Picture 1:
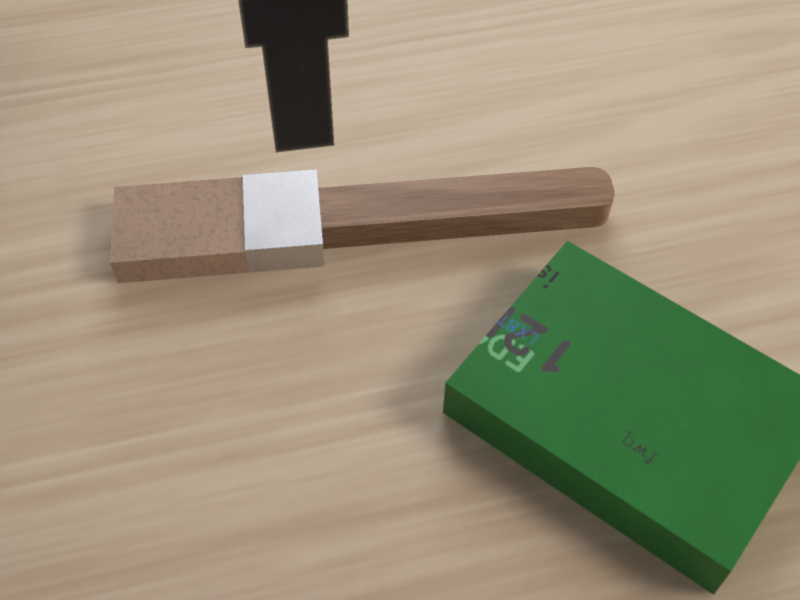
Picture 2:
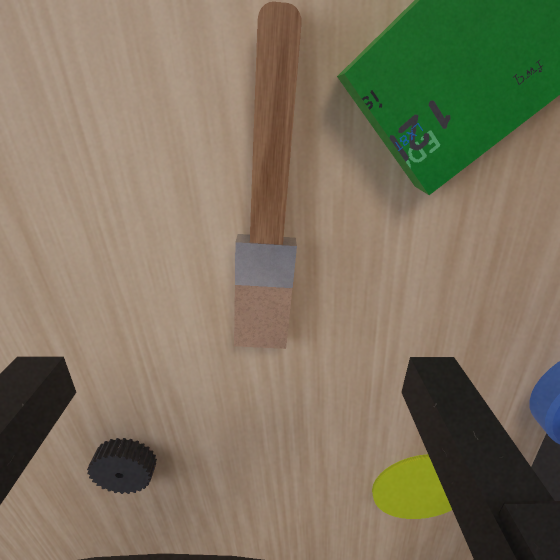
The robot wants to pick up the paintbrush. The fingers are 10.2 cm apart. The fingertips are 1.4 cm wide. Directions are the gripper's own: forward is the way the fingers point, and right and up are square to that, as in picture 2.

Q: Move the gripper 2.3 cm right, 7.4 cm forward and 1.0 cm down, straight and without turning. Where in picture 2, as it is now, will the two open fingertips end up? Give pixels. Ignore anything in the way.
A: [199, 285] and [397, 286]

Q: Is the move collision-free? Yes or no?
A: Yes
